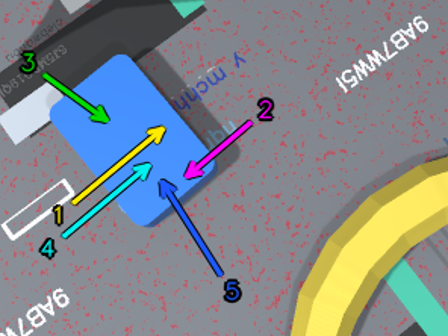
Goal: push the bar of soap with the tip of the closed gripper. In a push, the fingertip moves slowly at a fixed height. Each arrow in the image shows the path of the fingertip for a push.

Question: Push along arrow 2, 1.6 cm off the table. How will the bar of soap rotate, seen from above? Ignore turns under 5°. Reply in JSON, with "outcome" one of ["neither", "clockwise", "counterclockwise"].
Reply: {"outcome": "clockwise"}
